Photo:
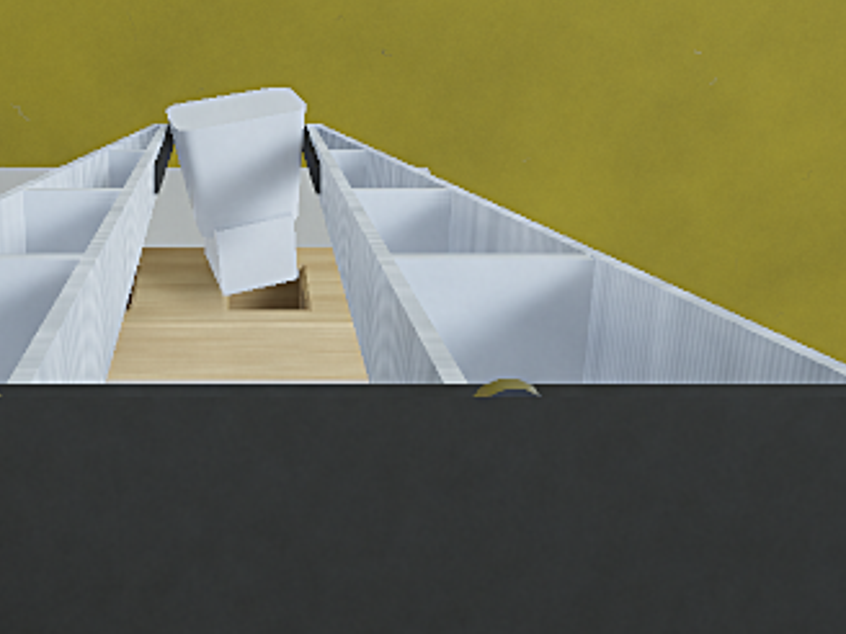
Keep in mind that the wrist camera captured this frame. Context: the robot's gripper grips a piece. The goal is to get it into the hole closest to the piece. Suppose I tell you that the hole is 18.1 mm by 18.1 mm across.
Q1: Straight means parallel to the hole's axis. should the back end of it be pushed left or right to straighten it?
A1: right
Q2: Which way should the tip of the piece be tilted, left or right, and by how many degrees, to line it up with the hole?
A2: Left, 5 degrees
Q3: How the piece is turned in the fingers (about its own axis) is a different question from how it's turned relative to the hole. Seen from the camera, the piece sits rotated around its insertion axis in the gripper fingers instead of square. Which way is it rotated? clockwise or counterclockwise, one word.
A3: counterclockwise
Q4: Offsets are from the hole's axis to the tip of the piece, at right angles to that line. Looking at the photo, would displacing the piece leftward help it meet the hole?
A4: No
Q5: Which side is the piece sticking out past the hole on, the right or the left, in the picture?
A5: left
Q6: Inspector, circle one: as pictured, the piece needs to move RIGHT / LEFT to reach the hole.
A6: Right
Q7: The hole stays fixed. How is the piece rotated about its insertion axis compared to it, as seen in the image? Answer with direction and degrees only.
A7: counterclockwise 15 degrees
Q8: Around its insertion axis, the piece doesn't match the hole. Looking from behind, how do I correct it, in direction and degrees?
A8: Clockwise by 15°
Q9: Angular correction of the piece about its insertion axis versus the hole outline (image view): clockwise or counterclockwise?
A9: clockwise
